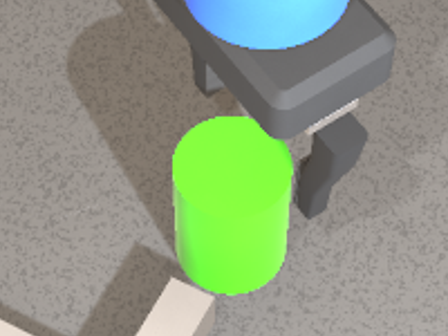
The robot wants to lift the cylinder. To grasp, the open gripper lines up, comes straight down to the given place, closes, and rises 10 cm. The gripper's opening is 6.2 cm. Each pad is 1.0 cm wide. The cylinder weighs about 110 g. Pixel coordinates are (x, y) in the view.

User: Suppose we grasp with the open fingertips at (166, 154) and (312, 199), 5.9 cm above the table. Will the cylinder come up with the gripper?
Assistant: Yes.
